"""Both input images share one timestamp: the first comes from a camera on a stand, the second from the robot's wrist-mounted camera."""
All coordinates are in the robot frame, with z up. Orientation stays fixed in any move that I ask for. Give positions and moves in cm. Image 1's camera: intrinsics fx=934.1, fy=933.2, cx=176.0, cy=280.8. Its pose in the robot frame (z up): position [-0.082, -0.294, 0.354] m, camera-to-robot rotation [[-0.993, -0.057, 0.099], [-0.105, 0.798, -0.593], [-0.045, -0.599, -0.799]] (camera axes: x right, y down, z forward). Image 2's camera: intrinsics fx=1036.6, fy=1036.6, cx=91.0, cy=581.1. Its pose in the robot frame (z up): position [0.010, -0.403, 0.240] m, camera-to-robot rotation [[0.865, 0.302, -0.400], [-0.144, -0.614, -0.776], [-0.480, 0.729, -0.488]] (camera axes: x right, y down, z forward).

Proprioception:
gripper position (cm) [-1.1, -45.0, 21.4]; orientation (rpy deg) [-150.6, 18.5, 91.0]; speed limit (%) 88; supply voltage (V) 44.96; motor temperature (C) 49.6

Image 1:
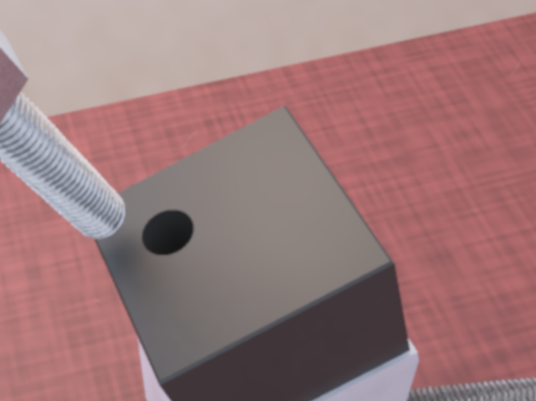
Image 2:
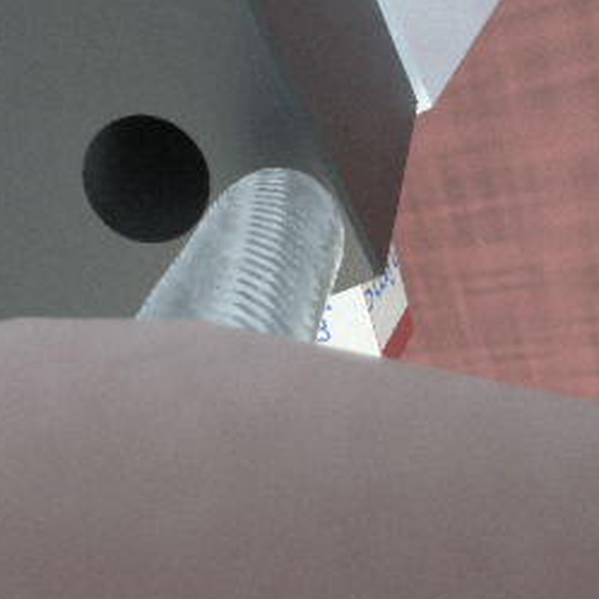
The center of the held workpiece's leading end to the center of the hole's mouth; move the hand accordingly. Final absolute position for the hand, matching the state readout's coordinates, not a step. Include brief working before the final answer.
Now at [-1.1, -45.0, 21.4]
Move by [-2.0, 0.0, -0.5]
x: -1.1 - 2.0 = -3.1
y: -45.0 + 0.0 = -45.0
z: 21.4 - 0.5 = 20.9
Answer: [-3.1, -45.0, 20.9]
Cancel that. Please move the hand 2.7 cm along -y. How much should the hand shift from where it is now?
[0.0, -2.7, 0.0]
